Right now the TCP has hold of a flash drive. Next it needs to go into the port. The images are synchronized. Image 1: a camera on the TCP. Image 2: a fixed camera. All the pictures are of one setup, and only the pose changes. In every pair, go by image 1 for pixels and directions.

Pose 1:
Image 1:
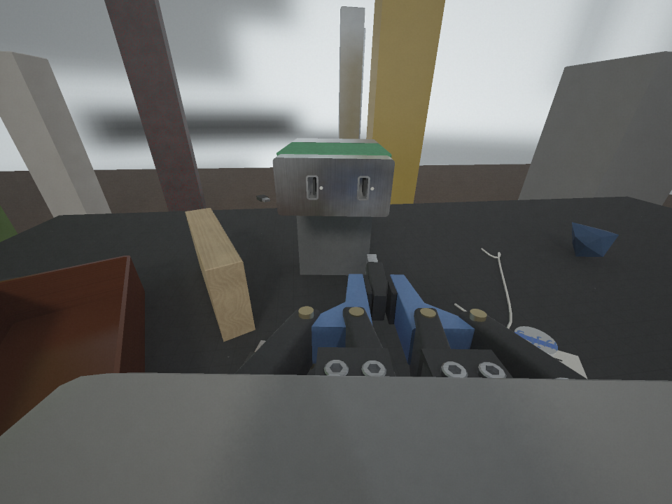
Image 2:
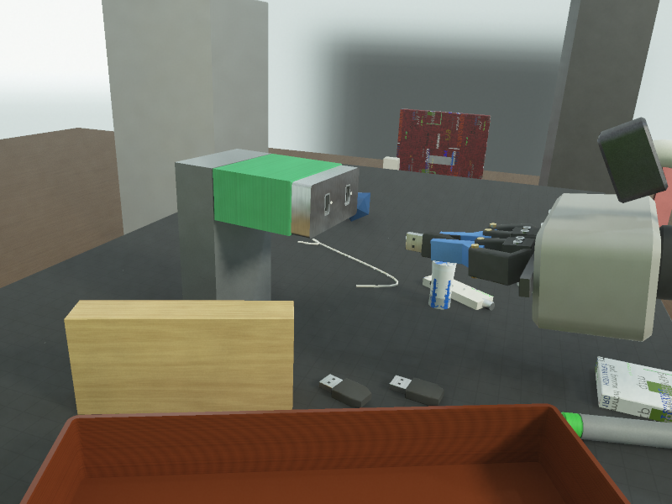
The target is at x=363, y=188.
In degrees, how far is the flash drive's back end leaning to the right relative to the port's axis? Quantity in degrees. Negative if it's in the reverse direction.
0
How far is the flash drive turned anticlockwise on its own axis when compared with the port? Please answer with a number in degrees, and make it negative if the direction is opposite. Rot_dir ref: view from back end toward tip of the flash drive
0
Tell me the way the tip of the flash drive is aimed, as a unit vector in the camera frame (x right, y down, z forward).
[0.02, -0.46, 0.89]

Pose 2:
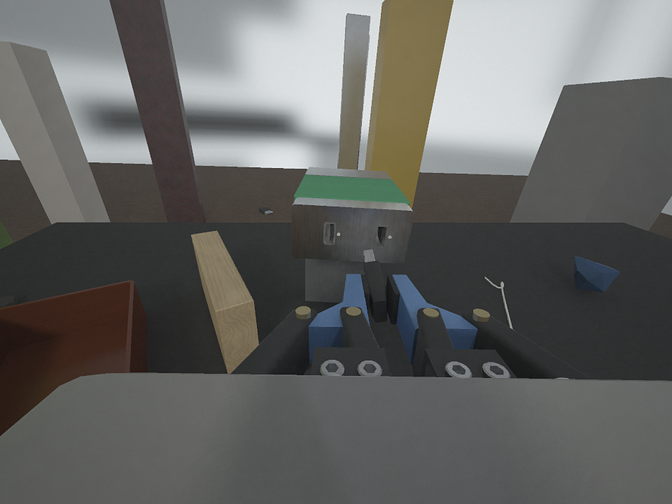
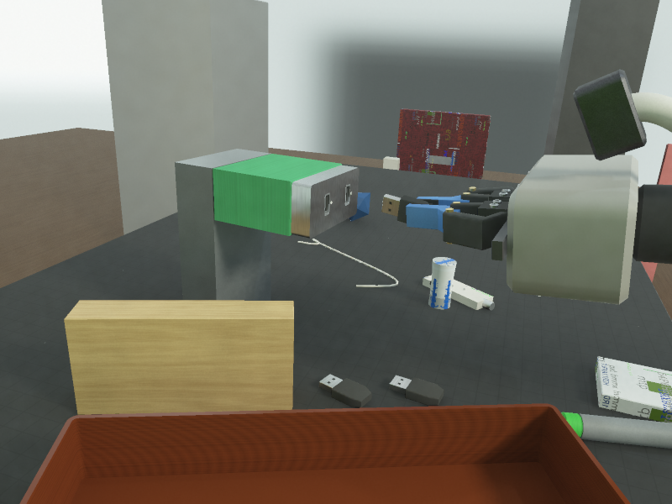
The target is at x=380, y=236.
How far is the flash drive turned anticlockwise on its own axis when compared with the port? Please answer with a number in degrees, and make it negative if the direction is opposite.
12
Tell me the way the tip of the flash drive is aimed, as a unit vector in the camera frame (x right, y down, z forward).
[-0.03, -0.58, 0.81]

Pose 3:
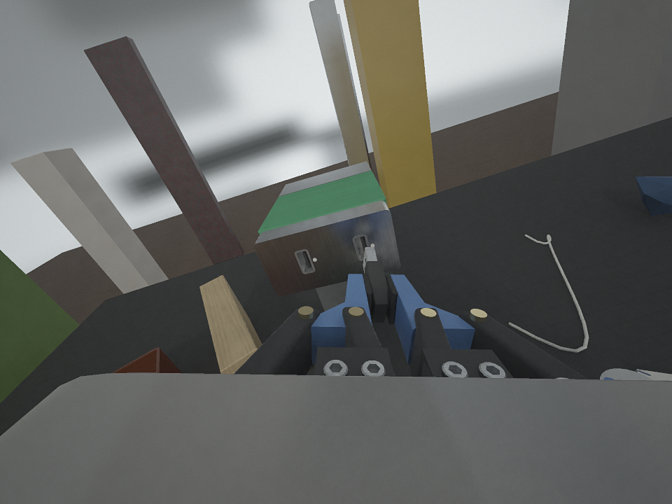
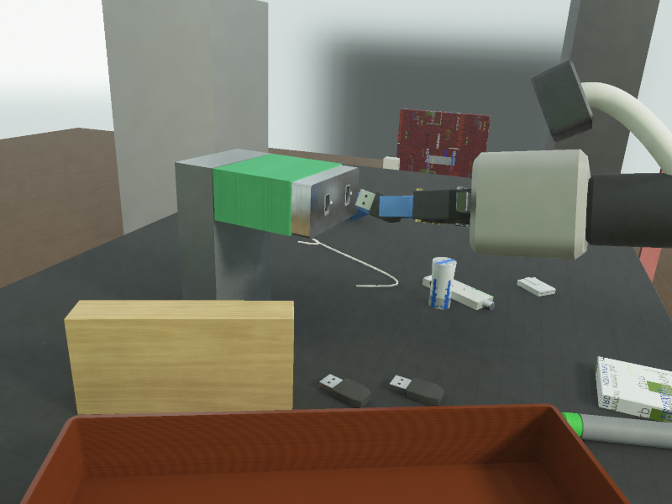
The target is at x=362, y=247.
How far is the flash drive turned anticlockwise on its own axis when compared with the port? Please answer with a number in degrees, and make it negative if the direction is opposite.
-16
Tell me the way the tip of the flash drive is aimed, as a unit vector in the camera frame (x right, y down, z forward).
[-0.04, -0.65, 0.76]

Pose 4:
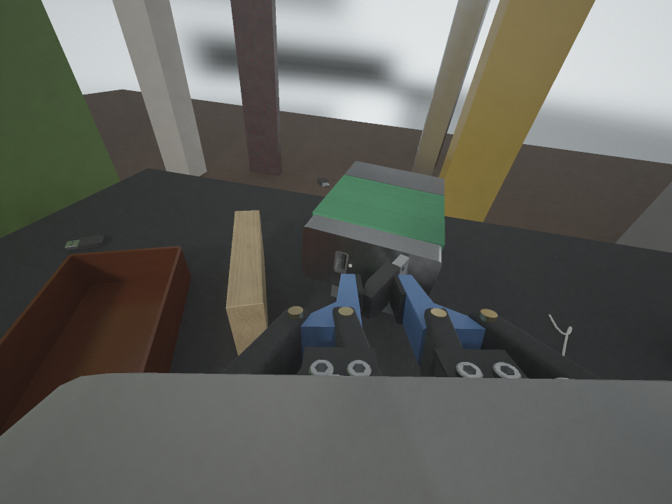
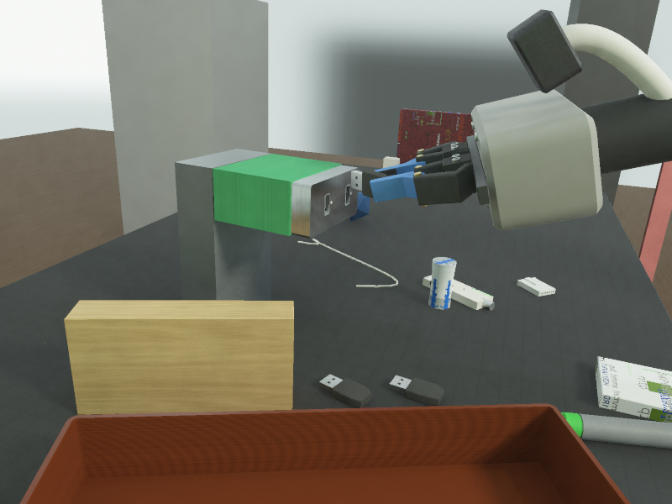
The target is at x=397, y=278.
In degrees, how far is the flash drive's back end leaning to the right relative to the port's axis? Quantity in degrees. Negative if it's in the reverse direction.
-20
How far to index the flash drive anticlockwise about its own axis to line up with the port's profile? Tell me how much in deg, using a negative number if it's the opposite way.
-6
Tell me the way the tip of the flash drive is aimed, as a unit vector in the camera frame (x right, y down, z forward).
[0.62, -0.44, 0.65]

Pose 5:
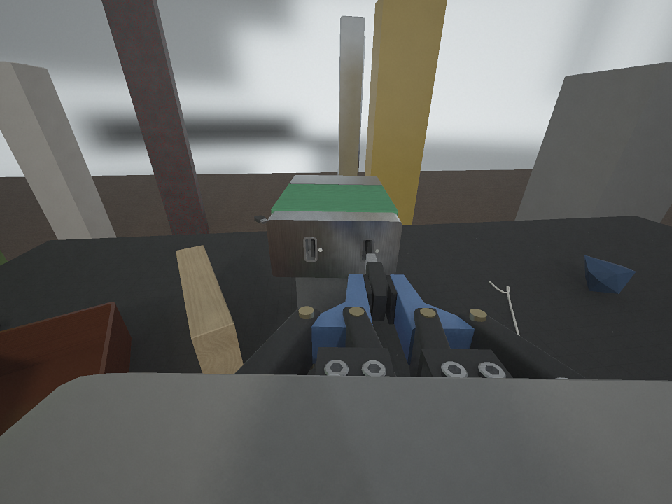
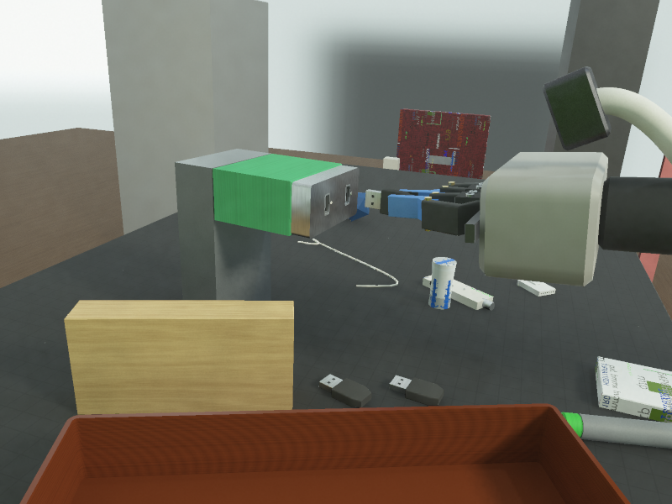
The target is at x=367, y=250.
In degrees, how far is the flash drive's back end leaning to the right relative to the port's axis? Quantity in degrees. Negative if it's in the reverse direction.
0
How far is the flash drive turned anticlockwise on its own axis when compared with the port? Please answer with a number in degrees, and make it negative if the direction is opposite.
0
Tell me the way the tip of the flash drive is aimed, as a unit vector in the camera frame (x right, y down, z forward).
[0.01, -0.47, 0.89]
